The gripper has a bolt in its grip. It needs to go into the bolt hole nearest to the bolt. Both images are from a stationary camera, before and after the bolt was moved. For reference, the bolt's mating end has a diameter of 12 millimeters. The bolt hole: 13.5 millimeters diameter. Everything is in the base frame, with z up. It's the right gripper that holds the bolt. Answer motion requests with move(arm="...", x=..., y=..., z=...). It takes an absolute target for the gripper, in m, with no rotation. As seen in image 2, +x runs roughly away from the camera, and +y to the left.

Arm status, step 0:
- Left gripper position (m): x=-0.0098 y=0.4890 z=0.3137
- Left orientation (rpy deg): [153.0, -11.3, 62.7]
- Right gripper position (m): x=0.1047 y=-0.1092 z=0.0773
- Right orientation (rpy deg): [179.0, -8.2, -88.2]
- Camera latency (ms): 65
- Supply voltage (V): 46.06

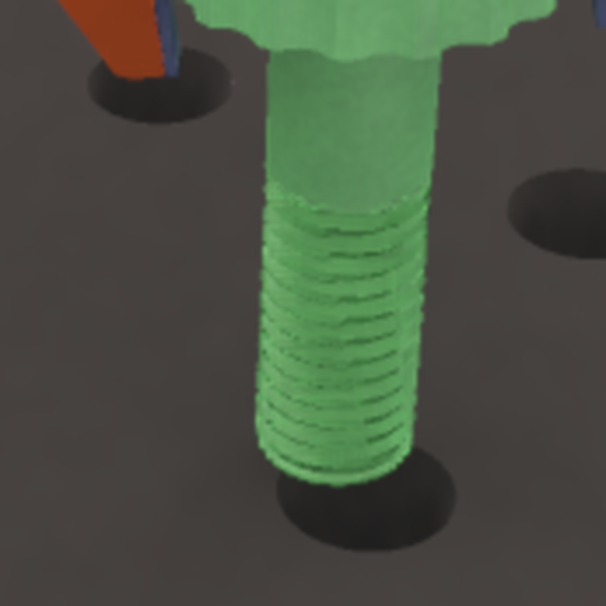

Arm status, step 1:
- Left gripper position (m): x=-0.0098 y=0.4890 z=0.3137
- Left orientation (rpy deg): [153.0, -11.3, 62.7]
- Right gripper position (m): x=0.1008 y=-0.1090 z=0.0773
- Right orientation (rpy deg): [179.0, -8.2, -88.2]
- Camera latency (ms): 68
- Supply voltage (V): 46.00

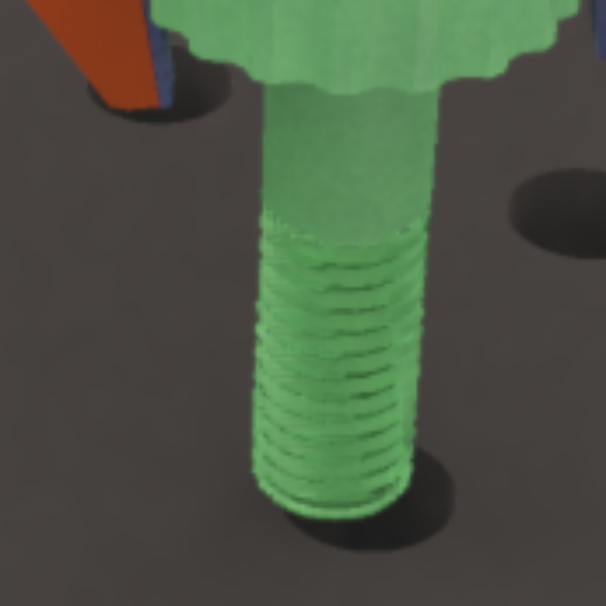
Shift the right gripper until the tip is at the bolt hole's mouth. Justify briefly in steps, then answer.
Now at x=0.1008 y=-0.1090 z=0.0773
Move by x=0.0001 y=-0.0027 z=-0.0020
x: 0.1008 + 0.0001 = 0.1009
y: -0.1090 - 0.0027 = -0.1117
z: 0.0773 - 0.0020 = 0.0753
Final answer: move(arm="right", x=0.1009, y=-0.1117, z=0.0753)
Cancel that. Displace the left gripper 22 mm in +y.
move(arm="left", x=-0.0098, y=0.5110, z=0.3137)
